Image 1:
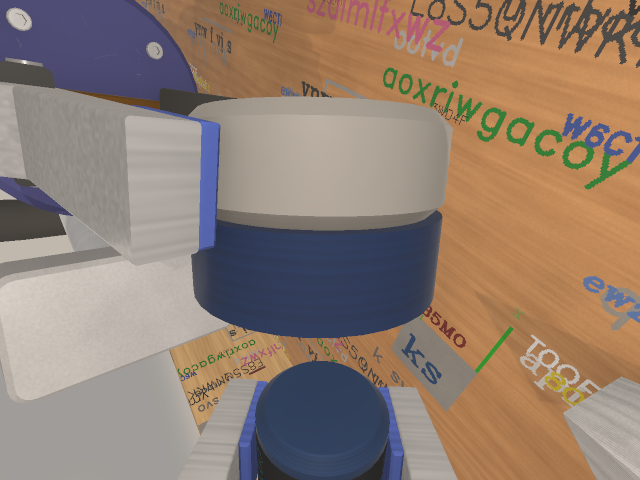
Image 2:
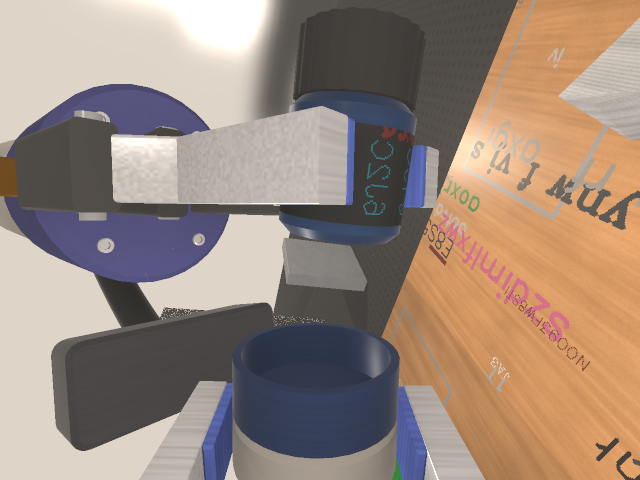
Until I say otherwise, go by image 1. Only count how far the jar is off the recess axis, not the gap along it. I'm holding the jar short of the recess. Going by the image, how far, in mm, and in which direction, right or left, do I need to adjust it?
2.1 mm, left
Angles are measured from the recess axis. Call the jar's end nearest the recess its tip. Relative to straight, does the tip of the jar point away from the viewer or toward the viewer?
toward
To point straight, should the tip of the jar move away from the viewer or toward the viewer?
away
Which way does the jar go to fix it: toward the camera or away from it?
Toward the camera, 3.7 mm.
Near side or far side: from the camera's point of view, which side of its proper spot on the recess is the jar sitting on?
Far side
